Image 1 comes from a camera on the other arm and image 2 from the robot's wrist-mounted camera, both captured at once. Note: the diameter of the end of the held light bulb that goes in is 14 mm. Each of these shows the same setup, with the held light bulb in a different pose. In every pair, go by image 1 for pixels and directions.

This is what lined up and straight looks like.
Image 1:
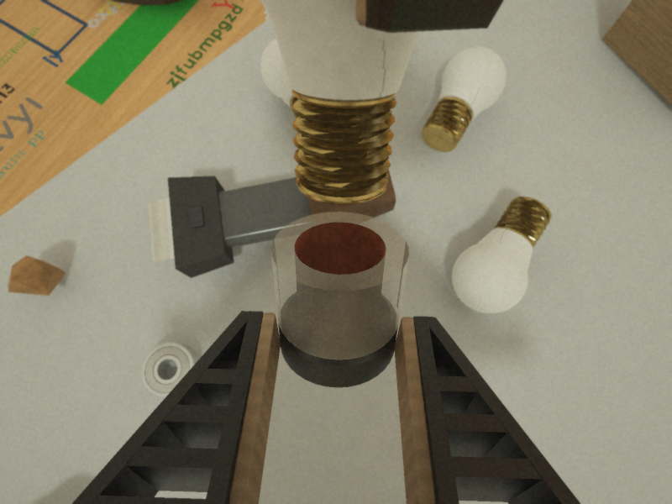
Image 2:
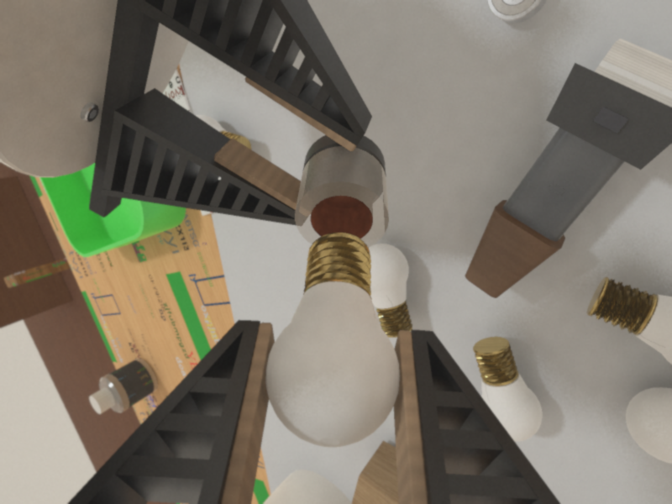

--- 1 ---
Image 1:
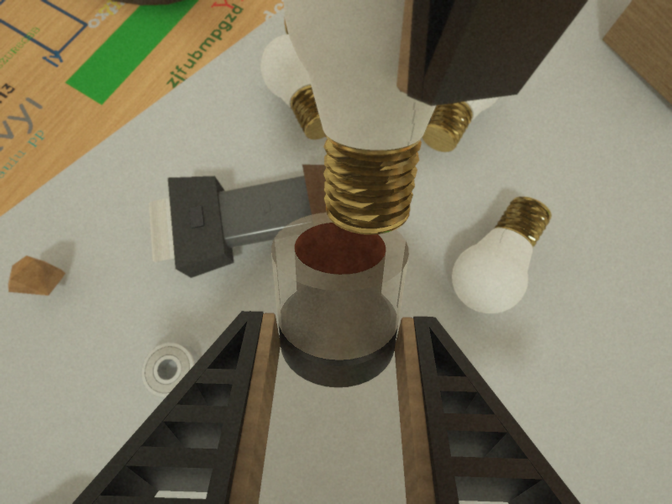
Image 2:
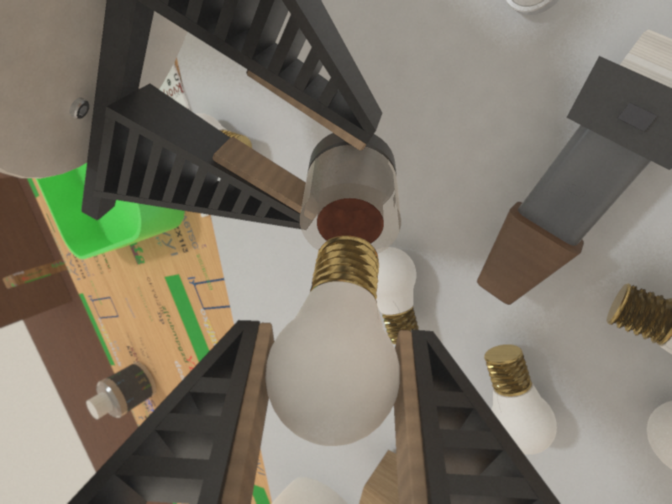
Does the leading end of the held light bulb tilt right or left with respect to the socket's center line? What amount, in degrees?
0°
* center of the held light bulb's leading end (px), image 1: (367, 210)
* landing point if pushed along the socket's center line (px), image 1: (365, 239)
